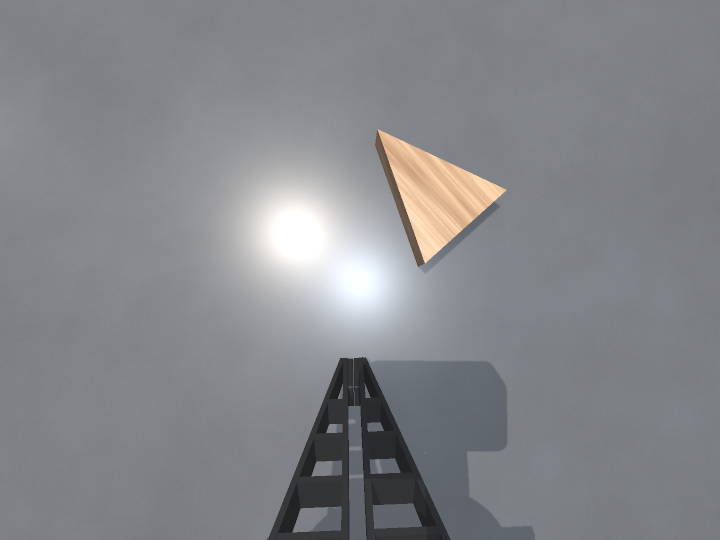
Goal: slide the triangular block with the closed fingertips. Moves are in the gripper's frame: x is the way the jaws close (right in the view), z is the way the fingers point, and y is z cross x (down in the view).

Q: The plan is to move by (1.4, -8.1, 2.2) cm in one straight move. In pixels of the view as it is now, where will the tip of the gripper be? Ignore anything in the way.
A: (386, 148)

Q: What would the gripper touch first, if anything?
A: Nothing
